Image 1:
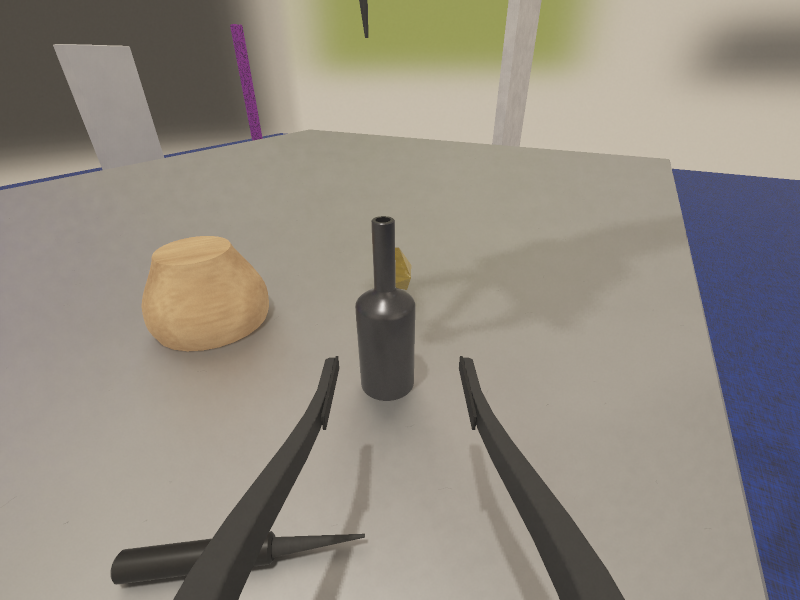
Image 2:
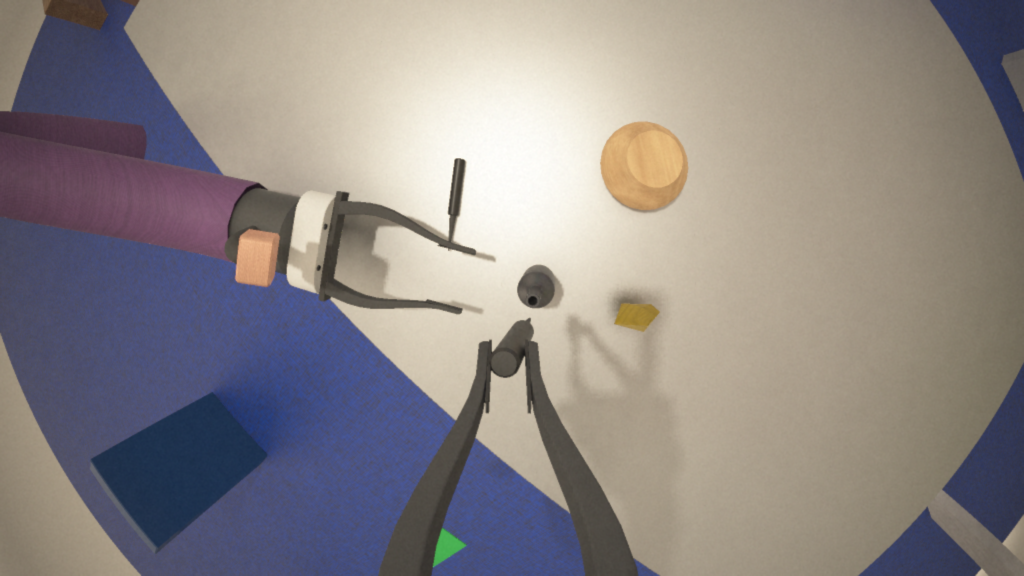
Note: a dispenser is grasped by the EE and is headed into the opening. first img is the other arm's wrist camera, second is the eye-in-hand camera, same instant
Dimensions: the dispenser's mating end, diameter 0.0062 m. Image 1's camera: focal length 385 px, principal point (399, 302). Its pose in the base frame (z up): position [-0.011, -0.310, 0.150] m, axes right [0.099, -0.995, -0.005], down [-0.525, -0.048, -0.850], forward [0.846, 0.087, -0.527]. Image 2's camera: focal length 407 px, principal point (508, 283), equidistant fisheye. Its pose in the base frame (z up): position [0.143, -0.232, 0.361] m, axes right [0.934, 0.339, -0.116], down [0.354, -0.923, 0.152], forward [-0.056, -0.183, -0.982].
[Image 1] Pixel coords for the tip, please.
(366, 37)
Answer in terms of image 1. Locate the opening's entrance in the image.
(383, 219)
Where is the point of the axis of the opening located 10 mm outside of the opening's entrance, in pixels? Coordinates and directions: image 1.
(382, 196)
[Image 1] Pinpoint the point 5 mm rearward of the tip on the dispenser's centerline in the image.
(365, 19)
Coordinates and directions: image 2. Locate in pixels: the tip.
(529, 318)
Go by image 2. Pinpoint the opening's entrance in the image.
(532, 300)
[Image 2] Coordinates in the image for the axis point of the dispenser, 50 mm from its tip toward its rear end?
(517, 339)
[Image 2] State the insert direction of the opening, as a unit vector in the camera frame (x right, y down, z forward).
[0.12, -0.15, 0.98]
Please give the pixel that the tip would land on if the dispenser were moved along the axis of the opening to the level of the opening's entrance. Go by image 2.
(536, 295)
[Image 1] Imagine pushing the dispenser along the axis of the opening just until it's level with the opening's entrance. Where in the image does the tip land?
(374, 218)
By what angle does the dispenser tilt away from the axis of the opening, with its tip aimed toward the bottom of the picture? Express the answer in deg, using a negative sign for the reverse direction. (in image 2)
+4
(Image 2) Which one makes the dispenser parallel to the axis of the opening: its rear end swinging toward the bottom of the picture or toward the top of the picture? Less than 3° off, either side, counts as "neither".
down
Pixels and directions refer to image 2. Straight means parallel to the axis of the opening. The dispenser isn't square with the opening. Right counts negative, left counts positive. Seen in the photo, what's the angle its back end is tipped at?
2°
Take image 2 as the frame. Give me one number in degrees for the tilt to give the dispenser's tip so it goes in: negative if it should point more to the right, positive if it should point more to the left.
+2°
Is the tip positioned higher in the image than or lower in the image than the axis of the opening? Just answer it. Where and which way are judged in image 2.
higher
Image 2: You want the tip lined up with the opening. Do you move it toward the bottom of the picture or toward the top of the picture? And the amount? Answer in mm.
down, 3.5 mm
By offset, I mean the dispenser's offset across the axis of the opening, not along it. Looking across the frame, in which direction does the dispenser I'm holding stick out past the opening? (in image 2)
To the right.
